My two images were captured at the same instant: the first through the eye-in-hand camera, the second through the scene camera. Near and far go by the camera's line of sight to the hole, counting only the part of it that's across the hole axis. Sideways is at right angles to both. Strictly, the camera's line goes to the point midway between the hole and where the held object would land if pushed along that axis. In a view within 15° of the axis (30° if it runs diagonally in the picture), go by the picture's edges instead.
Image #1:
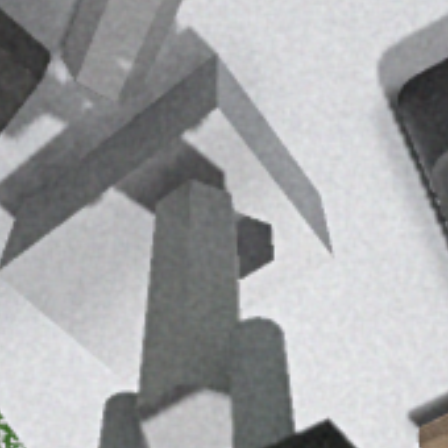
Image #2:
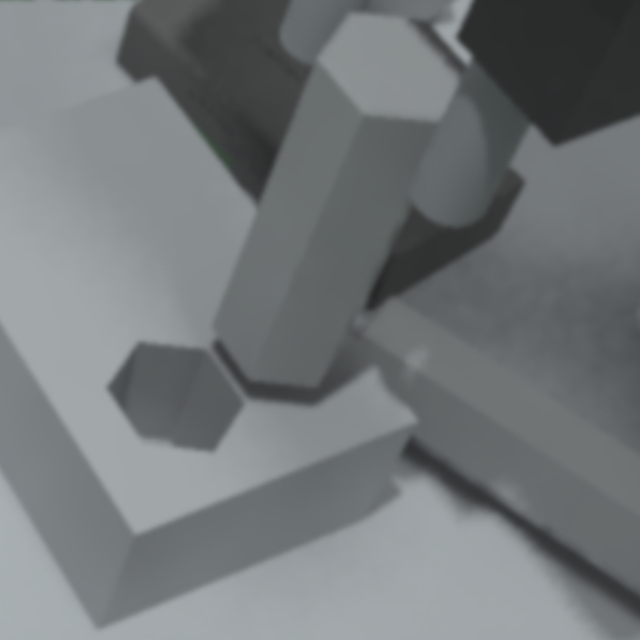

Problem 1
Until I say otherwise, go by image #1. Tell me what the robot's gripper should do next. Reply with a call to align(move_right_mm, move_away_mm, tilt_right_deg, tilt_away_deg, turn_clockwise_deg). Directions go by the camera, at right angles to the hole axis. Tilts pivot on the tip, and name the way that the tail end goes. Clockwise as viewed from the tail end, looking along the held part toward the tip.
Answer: align(11.1, 15.5, 0, 0, 0)
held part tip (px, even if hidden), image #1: (197, 216)
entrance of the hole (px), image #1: (237, 246)
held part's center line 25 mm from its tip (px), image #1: (196, 271)
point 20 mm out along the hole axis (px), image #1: (239, 288)
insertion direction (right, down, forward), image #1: [0.00, -0.71, 0.71]
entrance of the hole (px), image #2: (175, 395)
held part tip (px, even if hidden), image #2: (277, 336)
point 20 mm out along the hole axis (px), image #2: (199, 334)
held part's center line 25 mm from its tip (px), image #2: (312, 256)
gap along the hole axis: 8 mm
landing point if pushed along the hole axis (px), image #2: (266, 361)
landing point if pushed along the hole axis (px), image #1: (197, 200)
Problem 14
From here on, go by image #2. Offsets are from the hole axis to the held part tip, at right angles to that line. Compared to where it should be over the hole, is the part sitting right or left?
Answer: right
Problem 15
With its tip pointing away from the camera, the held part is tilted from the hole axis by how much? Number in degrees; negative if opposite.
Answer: 0.0
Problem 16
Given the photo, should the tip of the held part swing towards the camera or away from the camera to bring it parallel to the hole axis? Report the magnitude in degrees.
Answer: 0.0°
